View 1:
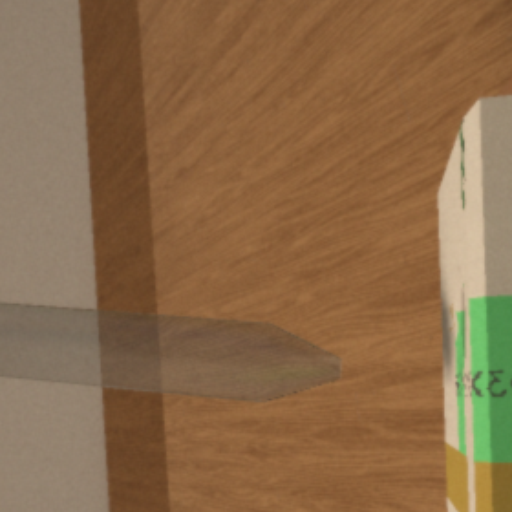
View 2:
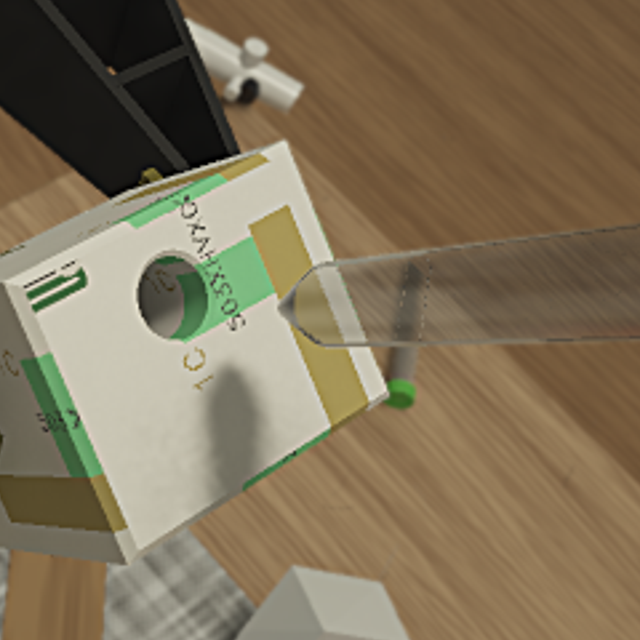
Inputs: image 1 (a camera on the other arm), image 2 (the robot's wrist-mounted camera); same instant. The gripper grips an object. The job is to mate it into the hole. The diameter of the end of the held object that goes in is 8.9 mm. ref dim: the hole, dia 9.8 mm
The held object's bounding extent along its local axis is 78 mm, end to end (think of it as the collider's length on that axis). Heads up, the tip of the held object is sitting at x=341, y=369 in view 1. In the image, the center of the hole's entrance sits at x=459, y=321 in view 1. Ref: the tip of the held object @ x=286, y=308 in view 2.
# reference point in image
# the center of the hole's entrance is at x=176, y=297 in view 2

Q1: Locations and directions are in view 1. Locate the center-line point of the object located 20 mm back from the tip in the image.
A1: x=162, y=353
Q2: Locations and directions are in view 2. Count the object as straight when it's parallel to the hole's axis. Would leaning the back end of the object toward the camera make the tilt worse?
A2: Yes
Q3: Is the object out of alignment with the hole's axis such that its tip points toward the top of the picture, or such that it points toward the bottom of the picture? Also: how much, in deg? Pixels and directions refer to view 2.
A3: 2 deg up
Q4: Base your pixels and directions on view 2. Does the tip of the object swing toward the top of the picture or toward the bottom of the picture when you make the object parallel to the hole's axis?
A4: Down
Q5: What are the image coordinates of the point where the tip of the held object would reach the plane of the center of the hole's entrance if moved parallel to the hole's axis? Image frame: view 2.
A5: x=218, y=318
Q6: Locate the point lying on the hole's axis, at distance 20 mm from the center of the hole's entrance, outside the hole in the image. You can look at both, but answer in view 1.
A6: x=260, y=329
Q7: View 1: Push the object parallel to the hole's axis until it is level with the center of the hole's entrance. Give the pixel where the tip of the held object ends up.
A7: x=456, y=365
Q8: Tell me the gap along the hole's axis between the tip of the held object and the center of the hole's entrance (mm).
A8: 12
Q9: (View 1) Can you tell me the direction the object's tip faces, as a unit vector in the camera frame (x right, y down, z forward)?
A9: [0.96, 0.09, -0.26]
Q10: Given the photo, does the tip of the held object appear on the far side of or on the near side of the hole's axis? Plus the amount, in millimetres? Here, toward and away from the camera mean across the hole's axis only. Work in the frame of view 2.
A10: 5 mm to the far side
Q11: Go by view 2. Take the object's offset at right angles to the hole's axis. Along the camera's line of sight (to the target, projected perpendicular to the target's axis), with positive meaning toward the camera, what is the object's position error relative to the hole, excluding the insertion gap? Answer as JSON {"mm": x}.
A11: {"mm": -5}
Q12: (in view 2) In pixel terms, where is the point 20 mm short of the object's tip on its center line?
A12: x=409, y=299
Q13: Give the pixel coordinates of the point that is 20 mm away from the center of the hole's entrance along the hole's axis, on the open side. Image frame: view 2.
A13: x=292, y=276
